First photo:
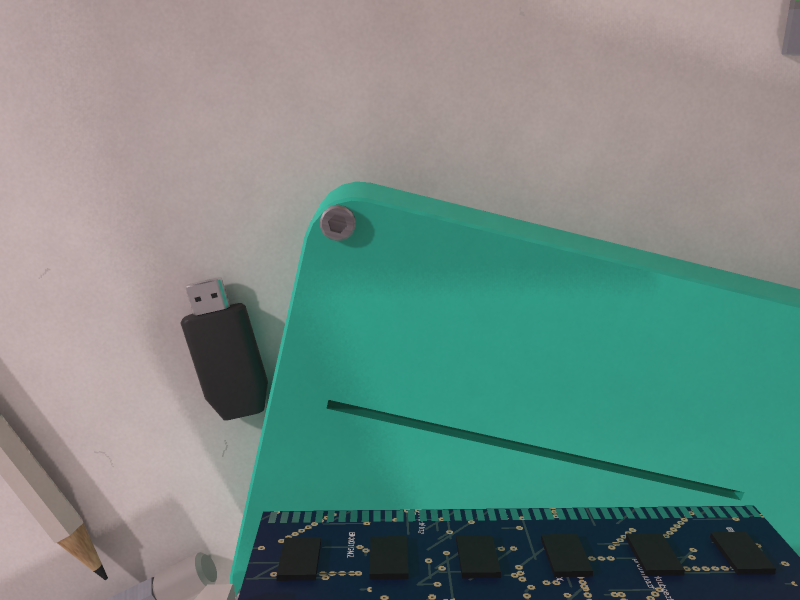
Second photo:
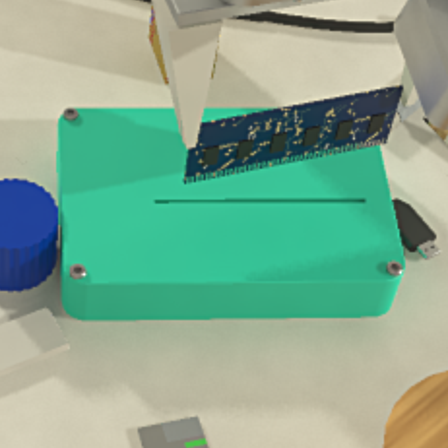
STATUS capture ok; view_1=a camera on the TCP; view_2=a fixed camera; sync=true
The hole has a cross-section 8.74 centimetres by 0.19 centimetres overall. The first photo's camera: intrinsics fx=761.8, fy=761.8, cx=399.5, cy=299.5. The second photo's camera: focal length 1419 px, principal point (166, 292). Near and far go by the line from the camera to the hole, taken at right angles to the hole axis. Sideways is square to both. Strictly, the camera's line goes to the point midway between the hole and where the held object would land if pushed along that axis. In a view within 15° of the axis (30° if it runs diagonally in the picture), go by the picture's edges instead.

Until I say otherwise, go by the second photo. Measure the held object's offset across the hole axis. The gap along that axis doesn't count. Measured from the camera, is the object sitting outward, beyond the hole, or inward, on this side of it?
Outward
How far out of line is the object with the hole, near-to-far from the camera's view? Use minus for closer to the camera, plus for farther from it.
+6.4 mm
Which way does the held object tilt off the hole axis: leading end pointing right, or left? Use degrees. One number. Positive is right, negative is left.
0
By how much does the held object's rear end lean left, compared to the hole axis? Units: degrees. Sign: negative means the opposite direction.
0
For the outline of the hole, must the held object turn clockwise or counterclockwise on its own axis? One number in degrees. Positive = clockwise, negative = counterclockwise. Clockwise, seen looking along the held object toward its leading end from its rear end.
14
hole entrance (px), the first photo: (540, 451)
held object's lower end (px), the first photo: (509, 511)
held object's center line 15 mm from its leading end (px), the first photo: (524, 562)
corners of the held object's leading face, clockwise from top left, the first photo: (275, 510), (741, 505), (740, 513), (275, 518)
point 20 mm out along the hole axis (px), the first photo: (562, 503)
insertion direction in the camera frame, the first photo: [-0.02, -0.27, 0.96]
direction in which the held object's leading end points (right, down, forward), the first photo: [-0.02, -0.27, 0.96]
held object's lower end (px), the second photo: (286, 162)
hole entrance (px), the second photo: (260, 200)
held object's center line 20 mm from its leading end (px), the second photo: (294, 128)
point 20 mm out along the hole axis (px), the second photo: (267, 168)
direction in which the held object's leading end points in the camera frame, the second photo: [-0.08, 0.58, 0.81]
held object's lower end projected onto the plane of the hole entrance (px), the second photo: (279, 192)
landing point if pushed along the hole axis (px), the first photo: (494, 461)
